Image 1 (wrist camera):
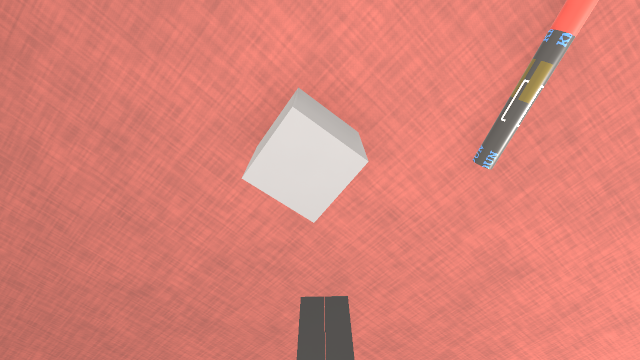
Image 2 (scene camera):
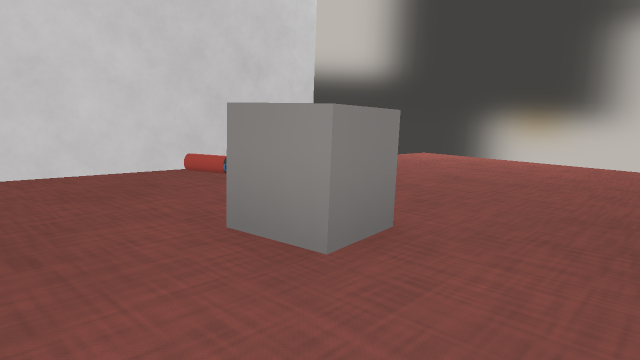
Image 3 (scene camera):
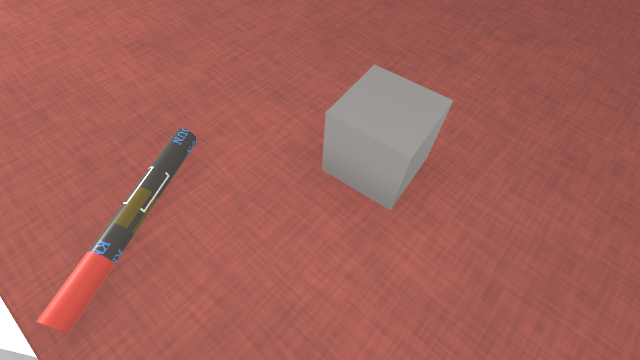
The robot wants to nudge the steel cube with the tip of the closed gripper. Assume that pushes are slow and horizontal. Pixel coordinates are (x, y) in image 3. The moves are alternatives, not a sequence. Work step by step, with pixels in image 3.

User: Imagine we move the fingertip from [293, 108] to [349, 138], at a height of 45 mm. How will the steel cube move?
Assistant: Center of mass: [382, 137]
Looking along the push, its line passes 28 mm right of the center of mass.
Pushing on the right turns it counterclockwise.
Answer: It slides, and turns counterclockwise by about 30° (seen from above).

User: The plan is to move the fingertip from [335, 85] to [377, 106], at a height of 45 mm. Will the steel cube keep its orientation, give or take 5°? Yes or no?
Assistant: Center of mass: [382, 137]
Looking along the push, its line passes 8 mm left of the center of mass.
Pushing on the left turns it clockwise.
Answer: No

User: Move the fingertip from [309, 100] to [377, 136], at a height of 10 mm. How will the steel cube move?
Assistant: Center of mass: [382, 137]
Looking along the push, its line passes 16 mm left of the center of mass.
Pushing on the left turns it clockwise.
Answer: It slides, and turns clockwise by about 45° (seen from above).

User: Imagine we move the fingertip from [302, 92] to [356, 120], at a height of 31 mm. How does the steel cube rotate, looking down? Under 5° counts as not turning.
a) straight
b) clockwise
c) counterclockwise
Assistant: Center of mass: [382, 137]
Looking along the push, its line passes 1 mm left of the center of mass.
That leaves almost no lever to turn it.
Answer: a

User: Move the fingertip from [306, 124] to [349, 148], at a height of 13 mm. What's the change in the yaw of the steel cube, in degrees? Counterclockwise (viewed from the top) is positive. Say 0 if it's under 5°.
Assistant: Center of mass: [382, 137]
Looking along the push, its line passes 9 mm right of the center of mass.
Pushing on the right turns it counterclockwise.
Answer: 26

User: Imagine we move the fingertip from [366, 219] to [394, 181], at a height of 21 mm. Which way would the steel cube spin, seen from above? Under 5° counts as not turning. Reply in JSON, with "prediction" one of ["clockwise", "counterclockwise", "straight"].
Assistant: Center of mass: [382, 137]
Looking along the push, its line passes 23 mm right of the center of mass.
Pushing on the right turns it counterclockwise.
Answer: {"prediction": "counterclockwise"}

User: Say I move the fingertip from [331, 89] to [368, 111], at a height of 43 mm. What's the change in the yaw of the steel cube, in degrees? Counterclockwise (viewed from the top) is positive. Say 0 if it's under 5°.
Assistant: Center of mass: [382, 137]
The line of the push goes through the center of mass.
That leaves almost no lever to turn it.
Answer: 0

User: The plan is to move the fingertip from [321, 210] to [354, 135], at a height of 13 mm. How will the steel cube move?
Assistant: Center of mass: [382, 137]
Looking along the push, its line passes 21 mm left of the center of mass.
Pushing on the left turns it clockwise.
Answer: It slides, and turns clockwise by about 50° (seen from above).
